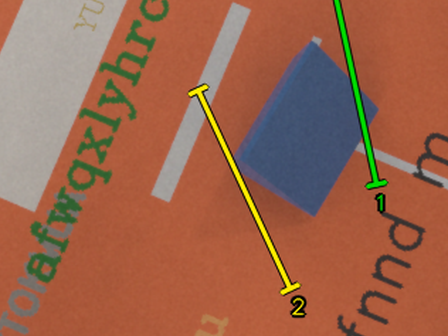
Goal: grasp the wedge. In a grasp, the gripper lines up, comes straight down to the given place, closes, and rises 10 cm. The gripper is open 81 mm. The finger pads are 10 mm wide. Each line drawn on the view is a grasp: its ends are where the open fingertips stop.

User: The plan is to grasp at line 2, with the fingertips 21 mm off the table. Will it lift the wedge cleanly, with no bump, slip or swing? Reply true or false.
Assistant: false
